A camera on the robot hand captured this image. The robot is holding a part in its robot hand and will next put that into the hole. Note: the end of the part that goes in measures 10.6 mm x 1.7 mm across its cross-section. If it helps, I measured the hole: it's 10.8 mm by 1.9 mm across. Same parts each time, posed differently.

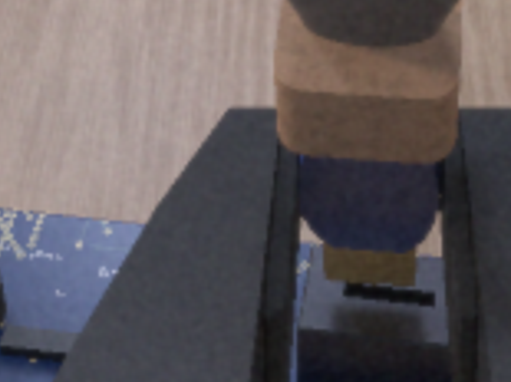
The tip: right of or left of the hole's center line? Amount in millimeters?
Left, 2 mm
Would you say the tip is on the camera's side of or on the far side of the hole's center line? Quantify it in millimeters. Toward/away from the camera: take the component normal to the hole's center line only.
0 mm
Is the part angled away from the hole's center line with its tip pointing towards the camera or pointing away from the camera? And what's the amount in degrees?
Away, 8 deg
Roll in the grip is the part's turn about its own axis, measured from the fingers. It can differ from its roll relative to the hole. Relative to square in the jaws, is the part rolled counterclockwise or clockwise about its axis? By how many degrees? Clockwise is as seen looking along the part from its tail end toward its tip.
Clockwise, 5 deg

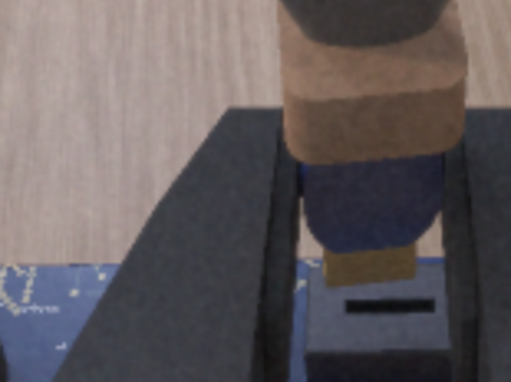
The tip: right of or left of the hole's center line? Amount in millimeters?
Left, 2 mm
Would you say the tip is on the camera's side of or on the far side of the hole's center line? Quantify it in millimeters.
0 mm
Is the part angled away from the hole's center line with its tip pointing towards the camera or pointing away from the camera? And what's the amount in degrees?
Away, 6 deg
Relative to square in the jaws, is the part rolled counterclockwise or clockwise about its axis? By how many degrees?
Counterclockwise, 6 deg

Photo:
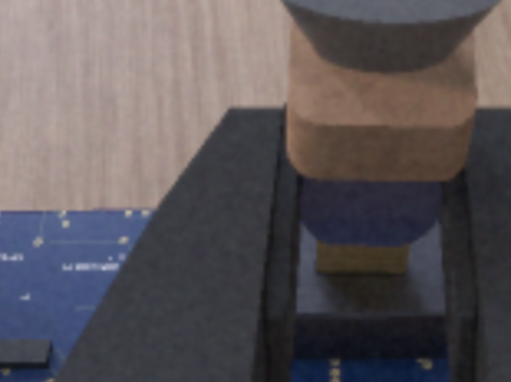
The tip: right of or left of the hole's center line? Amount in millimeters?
0 mm
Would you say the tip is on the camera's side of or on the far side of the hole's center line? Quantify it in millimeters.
0 mm
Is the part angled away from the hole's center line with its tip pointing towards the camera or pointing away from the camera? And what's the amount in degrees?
Away, 5 deg
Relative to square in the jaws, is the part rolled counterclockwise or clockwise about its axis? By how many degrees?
0 deg

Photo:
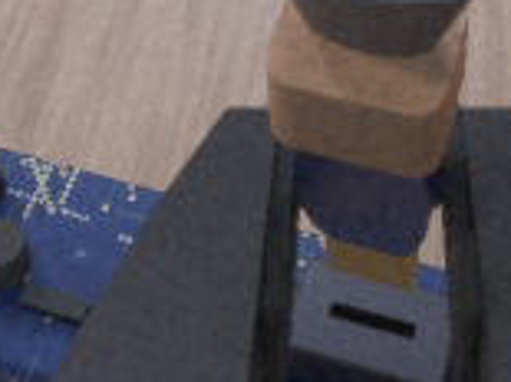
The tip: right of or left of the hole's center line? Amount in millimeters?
0 mm
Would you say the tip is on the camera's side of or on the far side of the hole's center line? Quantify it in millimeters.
0 mm
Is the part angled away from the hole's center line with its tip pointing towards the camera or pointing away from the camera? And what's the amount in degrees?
0 deg
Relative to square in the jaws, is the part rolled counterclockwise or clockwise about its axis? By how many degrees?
Clockwise, 16 deg

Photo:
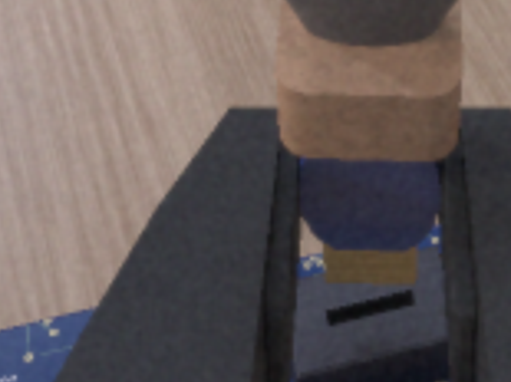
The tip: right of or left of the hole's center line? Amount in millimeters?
0 mm
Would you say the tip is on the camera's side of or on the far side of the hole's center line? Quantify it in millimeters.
0 mm
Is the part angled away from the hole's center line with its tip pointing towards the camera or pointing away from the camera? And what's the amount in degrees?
0 deg
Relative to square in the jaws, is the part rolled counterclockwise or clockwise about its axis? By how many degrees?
Clockwise, 2 deg

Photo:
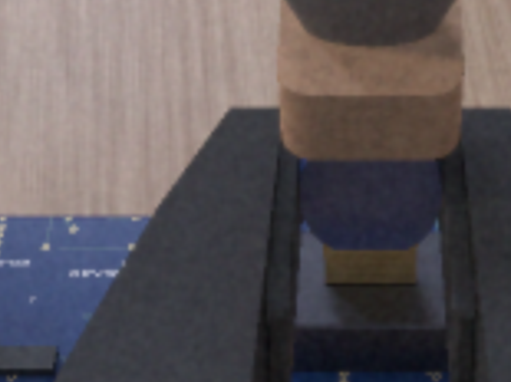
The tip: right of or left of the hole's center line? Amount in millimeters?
0 mm
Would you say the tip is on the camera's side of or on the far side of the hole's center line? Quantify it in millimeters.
0 mm
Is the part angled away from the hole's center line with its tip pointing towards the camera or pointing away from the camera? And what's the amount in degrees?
0 deg
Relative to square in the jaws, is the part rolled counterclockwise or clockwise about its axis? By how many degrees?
0 deg

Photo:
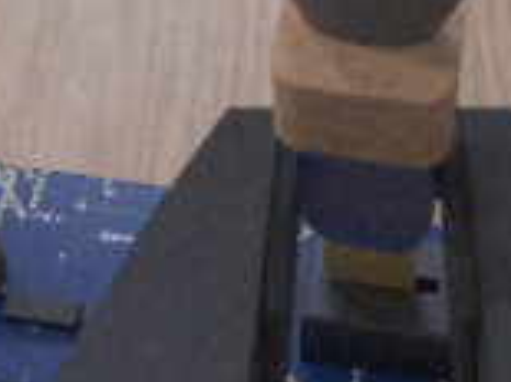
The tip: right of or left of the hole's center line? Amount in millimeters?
Left, 3 mm
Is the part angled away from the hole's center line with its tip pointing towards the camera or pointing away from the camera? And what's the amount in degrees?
0 deg
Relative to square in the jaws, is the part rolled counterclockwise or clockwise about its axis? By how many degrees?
Clockwise, 9 deg

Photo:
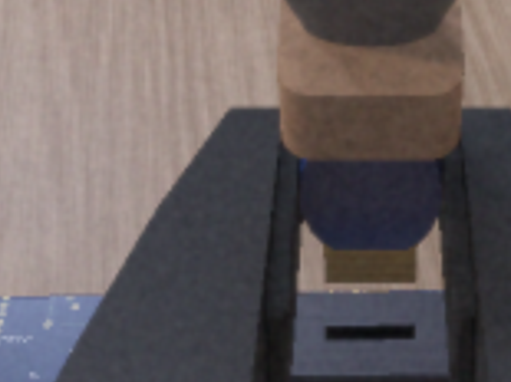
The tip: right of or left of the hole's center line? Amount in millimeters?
0 mm
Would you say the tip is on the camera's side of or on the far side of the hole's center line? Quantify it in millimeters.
0 mm
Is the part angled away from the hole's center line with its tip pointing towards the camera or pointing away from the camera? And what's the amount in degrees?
Away, 10 deg
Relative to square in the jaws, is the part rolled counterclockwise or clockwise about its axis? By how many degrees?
0 deg
